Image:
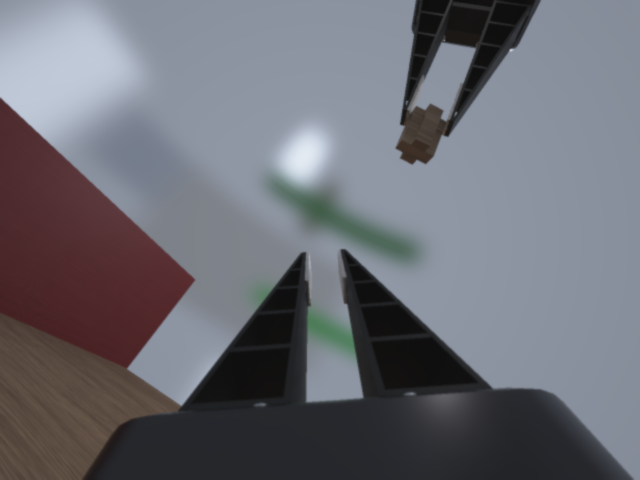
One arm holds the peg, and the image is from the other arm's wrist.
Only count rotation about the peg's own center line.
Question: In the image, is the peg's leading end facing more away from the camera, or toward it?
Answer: toward

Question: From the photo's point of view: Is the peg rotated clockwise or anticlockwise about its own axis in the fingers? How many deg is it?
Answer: 18° clockwise

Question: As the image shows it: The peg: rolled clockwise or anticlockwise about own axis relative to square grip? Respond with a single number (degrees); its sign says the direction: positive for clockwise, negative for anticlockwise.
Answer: +18

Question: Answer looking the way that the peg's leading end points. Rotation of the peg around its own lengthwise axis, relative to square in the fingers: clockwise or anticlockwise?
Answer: anticlockwise
